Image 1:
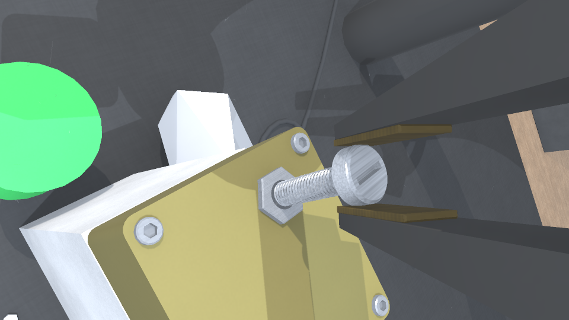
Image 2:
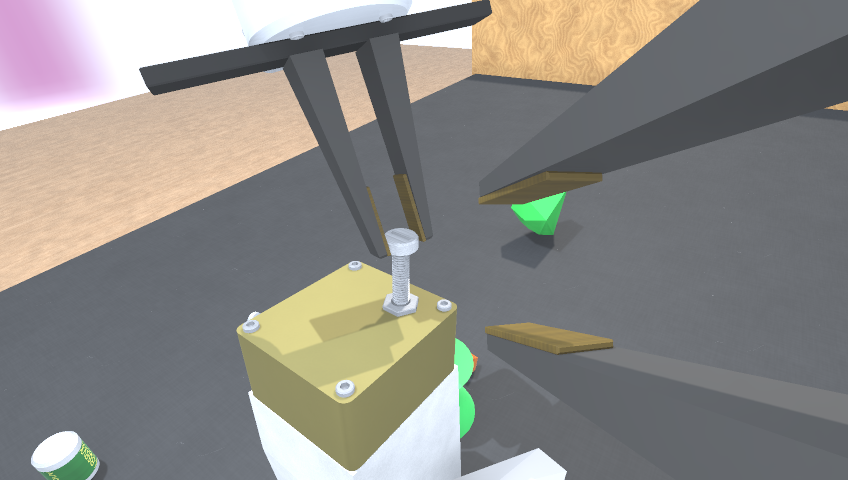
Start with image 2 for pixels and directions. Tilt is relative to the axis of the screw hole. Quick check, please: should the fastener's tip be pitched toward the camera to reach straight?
Yes
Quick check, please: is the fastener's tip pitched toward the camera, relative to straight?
No
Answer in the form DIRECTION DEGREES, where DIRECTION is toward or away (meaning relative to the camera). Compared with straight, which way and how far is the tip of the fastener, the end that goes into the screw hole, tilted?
away 2
